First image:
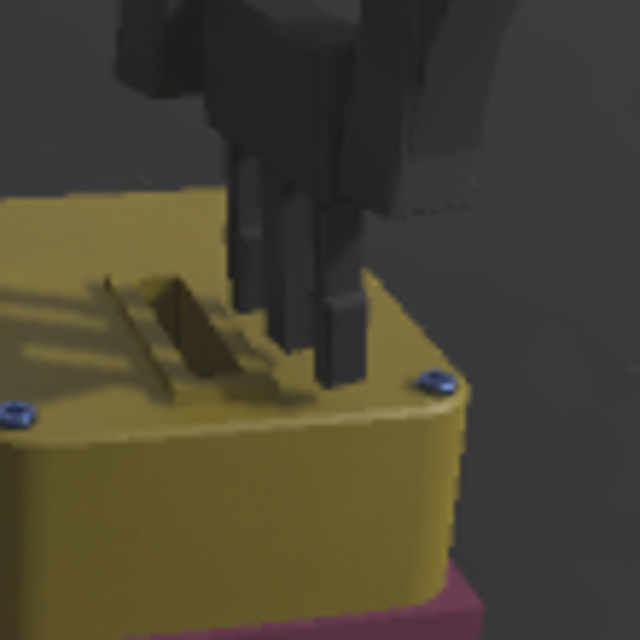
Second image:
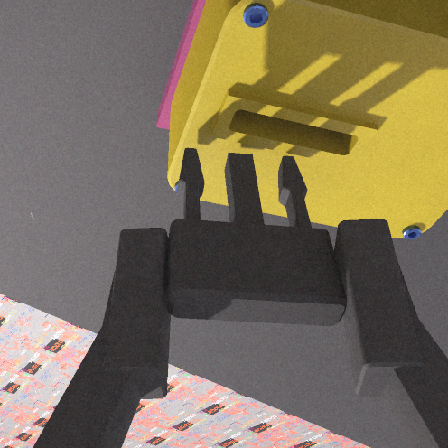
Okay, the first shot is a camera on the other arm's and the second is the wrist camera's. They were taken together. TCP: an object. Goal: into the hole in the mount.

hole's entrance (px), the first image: (186, 324)
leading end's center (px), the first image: (295, 342)
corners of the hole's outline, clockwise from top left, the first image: (132, 278), (180, 275), (247, 374), (193, 378)
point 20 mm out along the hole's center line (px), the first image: (194, 184)
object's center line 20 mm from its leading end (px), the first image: (292, 201)
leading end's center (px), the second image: (238, 161)
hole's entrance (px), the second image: (294, 133)
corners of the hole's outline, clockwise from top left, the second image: (236, 108), (360, 136), (347, 156), (227, 130)
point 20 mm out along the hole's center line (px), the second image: (304, 194)
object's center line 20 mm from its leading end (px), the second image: (245, 217)
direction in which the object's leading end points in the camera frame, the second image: [-0.02, -0.64, 0.76]
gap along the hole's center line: 1.2 mm
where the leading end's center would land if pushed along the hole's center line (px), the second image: (237, 157)
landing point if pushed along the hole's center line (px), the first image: (295, 351)
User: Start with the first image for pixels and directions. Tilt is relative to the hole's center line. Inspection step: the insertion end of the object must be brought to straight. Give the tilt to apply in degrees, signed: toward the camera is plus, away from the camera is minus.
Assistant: 1.6°
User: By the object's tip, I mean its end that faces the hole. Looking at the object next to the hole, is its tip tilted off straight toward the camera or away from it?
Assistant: Its tip is tilted off away from the camera.
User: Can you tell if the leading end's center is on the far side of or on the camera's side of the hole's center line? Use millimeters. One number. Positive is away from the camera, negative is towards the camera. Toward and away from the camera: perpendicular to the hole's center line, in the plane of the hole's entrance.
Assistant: -6.1
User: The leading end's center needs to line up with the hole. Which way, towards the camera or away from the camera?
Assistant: away
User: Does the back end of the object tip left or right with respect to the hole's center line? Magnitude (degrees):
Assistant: 5.5 degrees left
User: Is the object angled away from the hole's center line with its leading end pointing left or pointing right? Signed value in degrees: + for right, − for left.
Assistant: +5.5
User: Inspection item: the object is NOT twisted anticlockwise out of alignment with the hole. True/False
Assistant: False
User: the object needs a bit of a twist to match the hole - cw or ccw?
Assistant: cw
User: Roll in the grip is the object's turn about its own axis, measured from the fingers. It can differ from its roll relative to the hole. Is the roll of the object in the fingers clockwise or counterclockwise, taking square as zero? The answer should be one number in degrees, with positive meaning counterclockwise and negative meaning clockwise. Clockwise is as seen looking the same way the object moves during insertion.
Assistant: -12.4
